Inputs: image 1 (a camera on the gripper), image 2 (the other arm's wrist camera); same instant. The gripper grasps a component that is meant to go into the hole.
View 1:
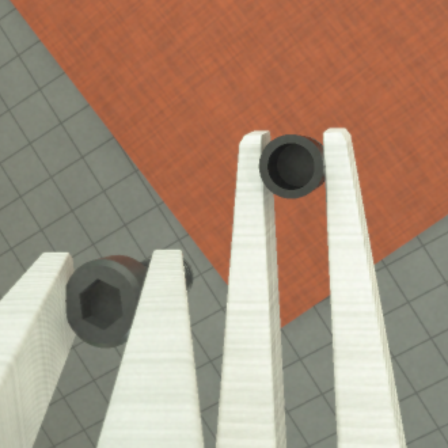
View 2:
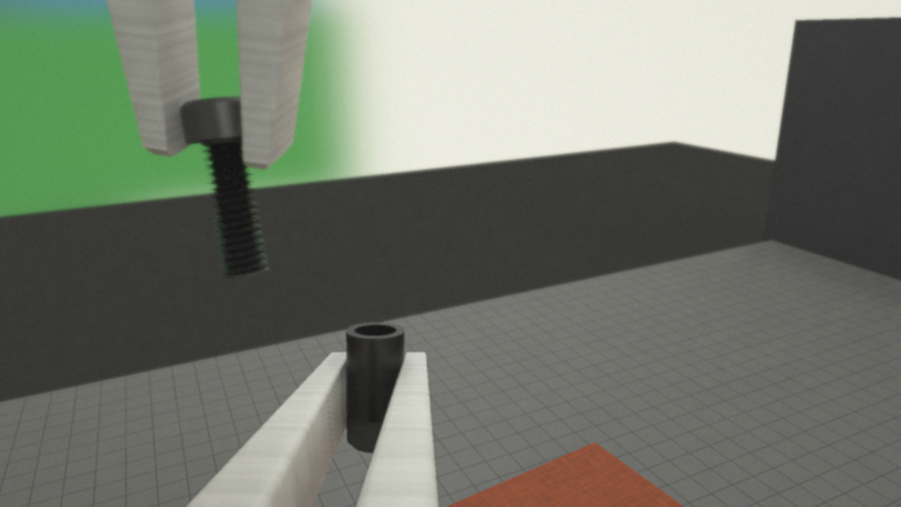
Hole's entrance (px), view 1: (290, 166)
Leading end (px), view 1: (172, 276)
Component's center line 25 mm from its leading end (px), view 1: (113, 299)
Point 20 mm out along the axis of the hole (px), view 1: (279, 169)
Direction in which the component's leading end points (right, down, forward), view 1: [0.32, 0.04, 0.95]
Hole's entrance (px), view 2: (375, 330)
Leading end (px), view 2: (246, 274)
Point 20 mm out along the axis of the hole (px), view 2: (375, 231)
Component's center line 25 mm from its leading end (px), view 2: (222, 127)
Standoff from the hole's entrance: 14.2 mm
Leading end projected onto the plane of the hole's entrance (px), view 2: (248, 353)
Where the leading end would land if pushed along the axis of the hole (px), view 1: (189, 266)
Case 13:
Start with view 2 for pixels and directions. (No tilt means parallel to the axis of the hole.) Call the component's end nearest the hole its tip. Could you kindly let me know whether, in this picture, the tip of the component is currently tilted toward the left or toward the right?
The tip is tilted toward the right.
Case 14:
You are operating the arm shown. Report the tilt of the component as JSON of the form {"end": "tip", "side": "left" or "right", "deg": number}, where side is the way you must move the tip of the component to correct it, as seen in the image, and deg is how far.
{"end": "tip", "side": "left", "deg": 7}
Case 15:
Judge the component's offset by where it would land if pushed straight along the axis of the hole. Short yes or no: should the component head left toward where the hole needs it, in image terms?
No
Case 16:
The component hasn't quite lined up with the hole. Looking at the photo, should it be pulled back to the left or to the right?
It should be pulled back to the right.
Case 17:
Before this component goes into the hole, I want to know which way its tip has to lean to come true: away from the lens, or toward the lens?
Away from the lens
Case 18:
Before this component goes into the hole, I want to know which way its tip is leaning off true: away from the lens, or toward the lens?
Toward the lens
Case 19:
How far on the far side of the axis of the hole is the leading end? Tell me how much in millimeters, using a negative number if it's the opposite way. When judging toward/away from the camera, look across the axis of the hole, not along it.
-12.0
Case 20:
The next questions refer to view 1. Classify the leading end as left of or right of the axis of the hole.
Left
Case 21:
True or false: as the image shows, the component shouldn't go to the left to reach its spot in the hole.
True
